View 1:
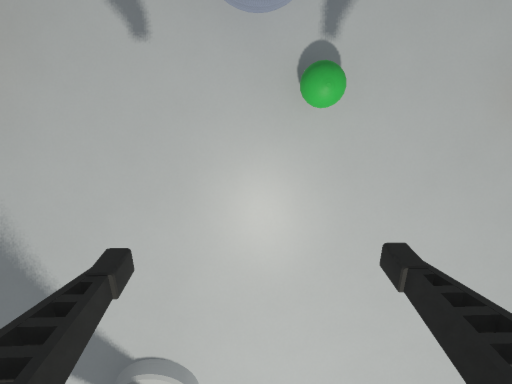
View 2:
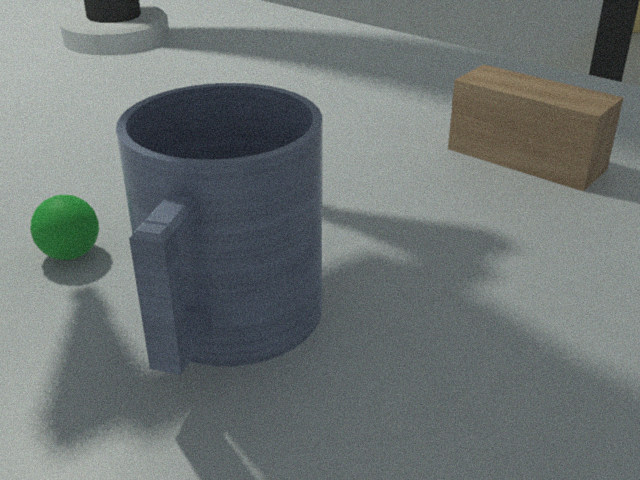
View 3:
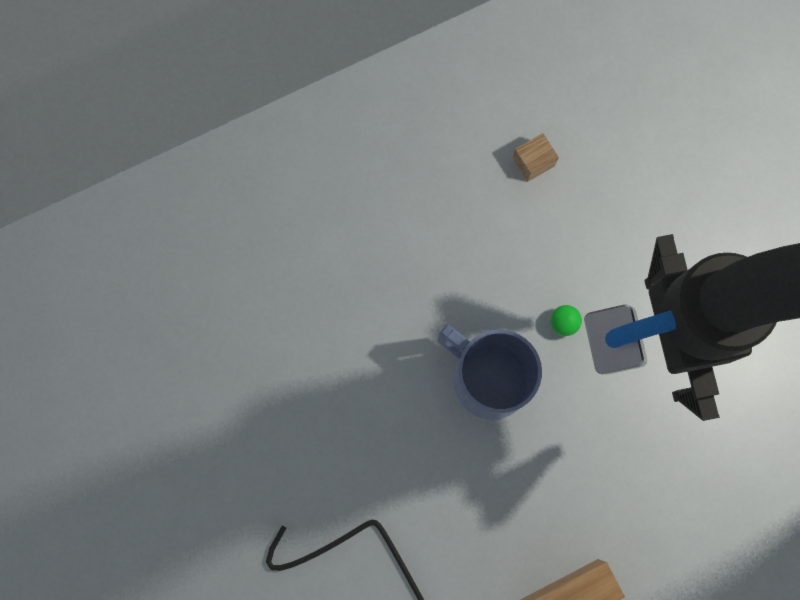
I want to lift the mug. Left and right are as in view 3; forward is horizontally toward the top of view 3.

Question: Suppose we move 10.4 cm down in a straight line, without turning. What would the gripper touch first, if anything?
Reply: Nothing
